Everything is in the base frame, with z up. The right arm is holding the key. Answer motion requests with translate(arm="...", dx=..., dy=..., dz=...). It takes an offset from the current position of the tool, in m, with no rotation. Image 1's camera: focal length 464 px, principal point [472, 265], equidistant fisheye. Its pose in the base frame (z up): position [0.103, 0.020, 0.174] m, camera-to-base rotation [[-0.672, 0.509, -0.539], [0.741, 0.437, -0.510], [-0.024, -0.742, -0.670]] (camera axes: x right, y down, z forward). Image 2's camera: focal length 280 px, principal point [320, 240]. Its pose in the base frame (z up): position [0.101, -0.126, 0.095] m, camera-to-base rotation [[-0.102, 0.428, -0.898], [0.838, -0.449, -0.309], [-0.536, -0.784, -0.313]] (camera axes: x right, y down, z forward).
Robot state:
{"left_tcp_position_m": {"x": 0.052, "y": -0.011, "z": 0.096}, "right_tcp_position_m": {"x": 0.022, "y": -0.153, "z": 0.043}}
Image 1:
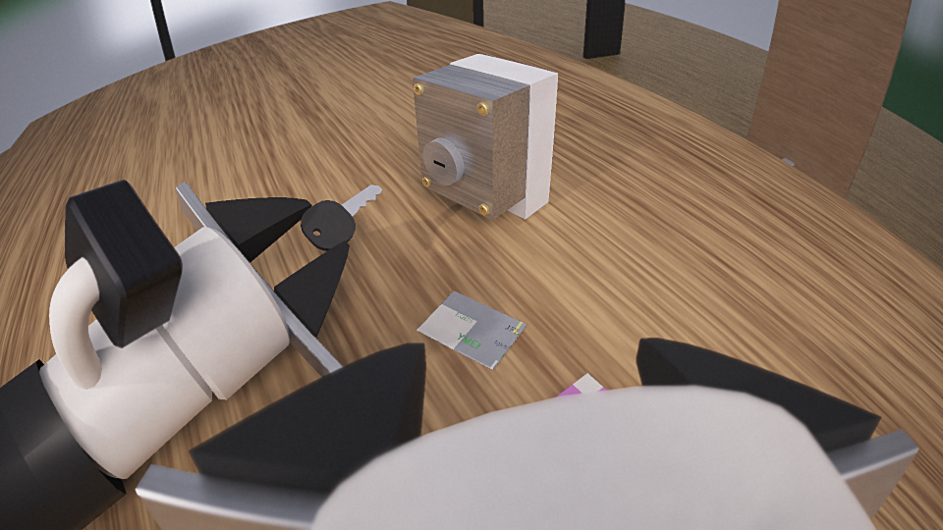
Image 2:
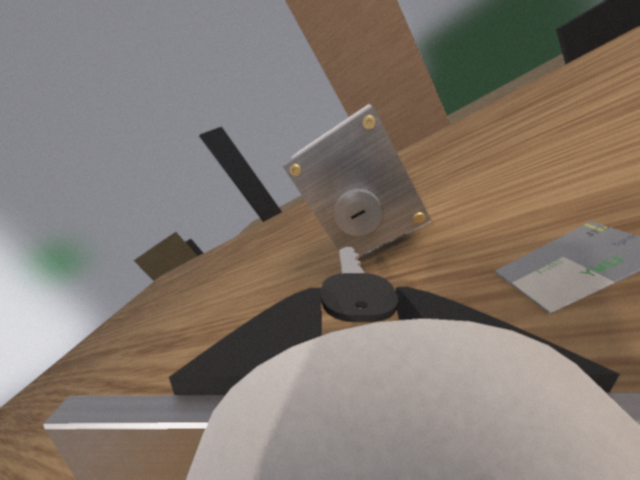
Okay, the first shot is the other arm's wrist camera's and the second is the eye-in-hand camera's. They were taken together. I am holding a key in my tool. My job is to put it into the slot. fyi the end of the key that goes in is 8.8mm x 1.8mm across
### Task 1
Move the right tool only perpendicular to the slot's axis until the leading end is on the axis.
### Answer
translate(arm="right", dx=0.000, dy=0.006, dz=0.000)
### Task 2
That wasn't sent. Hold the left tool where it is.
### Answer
translate(arm="left", dx=0.000, dy=0.000, dz=0.000)
